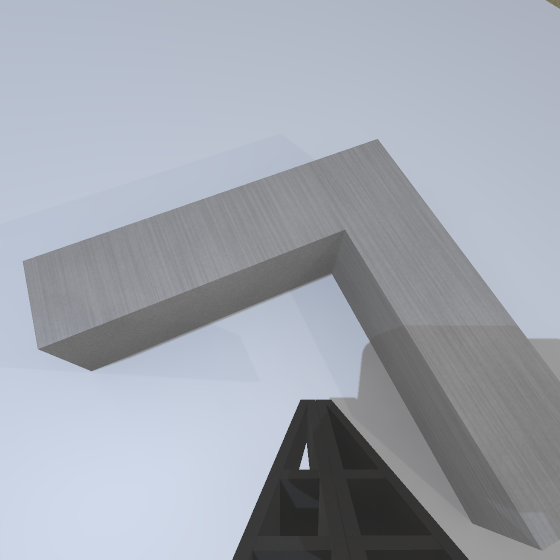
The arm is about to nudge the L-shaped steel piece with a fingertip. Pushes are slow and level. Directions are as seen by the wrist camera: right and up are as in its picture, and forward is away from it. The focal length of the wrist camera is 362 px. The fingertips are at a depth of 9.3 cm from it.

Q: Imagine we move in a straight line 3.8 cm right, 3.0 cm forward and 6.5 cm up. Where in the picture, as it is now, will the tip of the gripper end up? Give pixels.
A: (419, 193)

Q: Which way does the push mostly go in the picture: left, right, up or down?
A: up

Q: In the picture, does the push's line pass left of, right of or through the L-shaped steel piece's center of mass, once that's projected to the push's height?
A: Right of it

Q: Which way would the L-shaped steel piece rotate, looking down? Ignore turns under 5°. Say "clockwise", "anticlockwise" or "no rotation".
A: anticlockwise
